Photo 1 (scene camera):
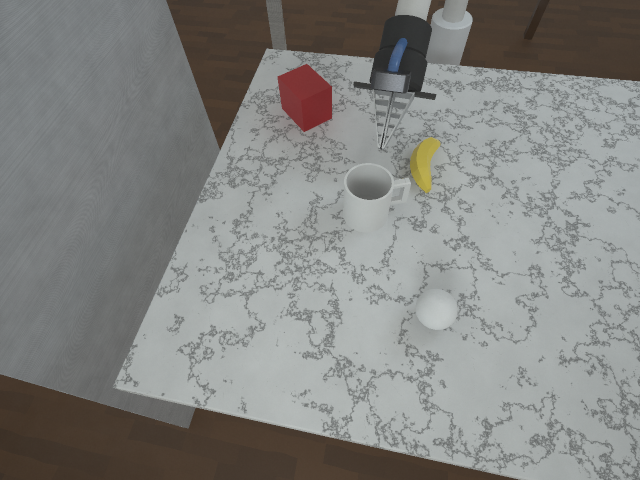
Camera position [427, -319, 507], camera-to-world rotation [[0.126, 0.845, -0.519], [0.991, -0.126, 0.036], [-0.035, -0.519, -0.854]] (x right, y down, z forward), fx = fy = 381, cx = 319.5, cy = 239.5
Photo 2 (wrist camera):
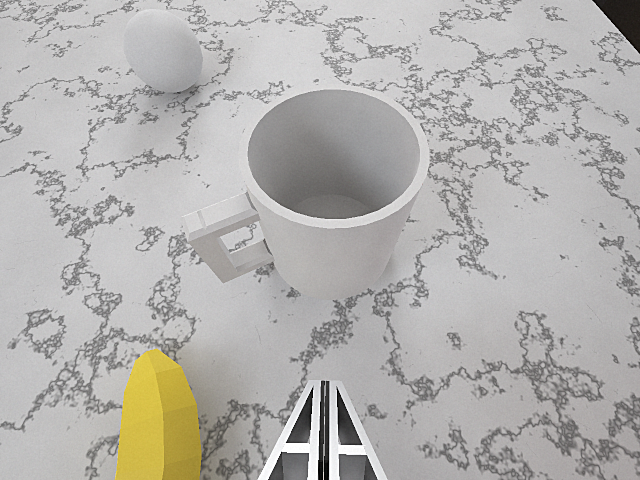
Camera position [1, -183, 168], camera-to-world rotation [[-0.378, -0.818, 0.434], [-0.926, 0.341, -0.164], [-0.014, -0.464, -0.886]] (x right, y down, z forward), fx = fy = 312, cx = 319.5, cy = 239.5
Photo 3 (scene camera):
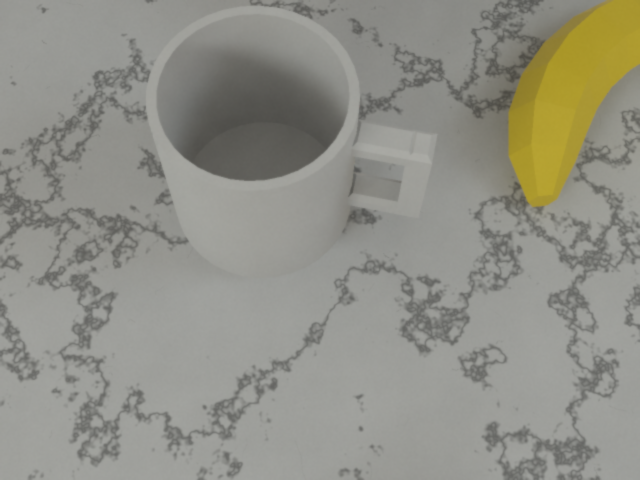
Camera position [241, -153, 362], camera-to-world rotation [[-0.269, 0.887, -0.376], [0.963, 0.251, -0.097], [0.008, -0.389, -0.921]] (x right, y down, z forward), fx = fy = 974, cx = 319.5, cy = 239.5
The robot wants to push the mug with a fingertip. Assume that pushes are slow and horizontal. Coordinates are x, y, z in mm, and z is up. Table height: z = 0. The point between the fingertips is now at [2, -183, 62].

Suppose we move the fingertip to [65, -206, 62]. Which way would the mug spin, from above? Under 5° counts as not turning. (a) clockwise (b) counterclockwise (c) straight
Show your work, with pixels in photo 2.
The push goes from [324, 400] to [317, 214].
In photo 2, it goes mostly up.
The center of mass is at [320, 216]. Projected to the push's height, it's at [319, 181].
The push's line passes through the center of mass.
Pushing up, through the center of mass, slides it with almost no turn.
Answer: c

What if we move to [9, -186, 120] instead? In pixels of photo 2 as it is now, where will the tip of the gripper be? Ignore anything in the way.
[328, 342]

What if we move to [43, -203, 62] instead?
[332, 262]

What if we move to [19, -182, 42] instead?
[306, 355]

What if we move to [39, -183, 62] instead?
[284, 292]
